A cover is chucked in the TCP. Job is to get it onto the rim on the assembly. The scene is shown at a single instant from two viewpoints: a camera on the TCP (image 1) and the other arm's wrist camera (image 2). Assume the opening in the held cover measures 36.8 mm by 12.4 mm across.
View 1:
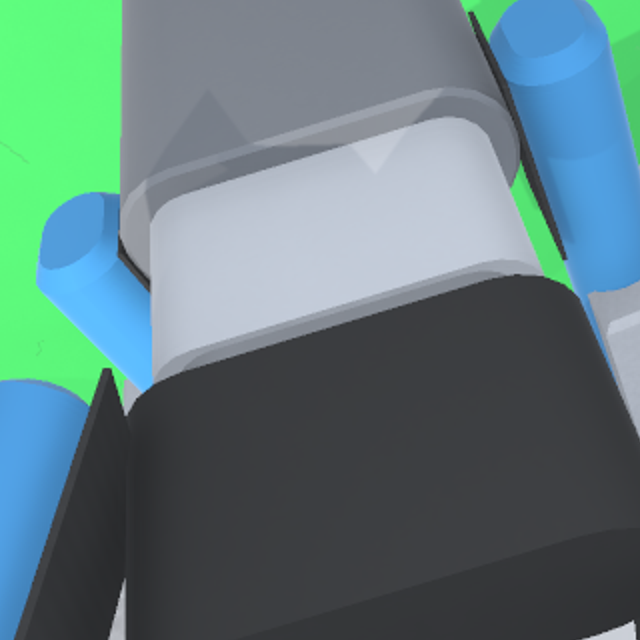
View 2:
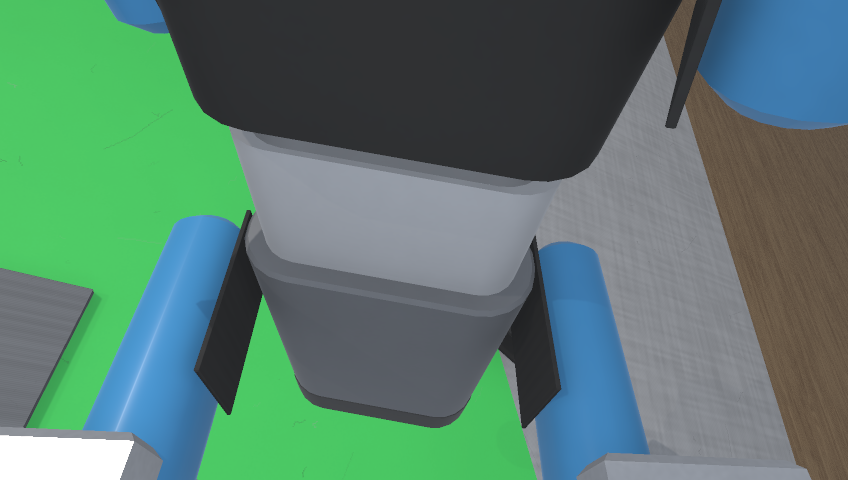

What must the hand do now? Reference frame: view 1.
It's lined up and straight, so slide it straight on.

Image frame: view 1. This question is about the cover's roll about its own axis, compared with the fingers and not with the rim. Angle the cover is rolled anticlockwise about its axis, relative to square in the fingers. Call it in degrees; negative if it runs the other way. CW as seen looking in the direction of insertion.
16.6
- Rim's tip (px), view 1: (355, 351)
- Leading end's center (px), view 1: (361, 384)
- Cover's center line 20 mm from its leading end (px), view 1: (402, 586)
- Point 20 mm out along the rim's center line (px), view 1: (394, 541)
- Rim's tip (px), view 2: (398, 132)
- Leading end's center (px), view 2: (399, 101)
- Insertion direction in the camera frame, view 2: [-0.09, 0.57, 0.81]
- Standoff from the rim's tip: 4.0 mm
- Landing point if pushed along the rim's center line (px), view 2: (397, 131)
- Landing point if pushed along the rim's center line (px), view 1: (354, 351)
